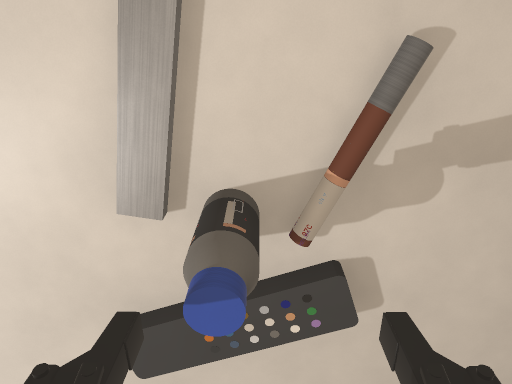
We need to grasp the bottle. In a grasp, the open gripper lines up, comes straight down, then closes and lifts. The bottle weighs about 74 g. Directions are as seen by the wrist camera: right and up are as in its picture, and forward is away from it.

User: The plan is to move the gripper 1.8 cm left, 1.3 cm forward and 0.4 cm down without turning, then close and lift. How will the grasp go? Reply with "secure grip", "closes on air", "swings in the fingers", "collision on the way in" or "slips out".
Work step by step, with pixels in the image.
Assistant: Open fingertips: (109, 322) and (327, 322)
Their height above the table: 10.3 cm
Way in: clear.
Between the pads: nothing. They close 0.5 cm short of it.
Answer: closes on air

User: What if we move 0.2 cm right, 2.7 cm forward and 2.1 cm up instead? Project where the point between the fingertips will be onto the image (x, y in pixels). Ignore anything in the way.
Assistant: (264, 259)

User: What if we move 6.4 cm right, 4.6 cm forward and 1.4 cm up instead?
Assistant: (381, 266)
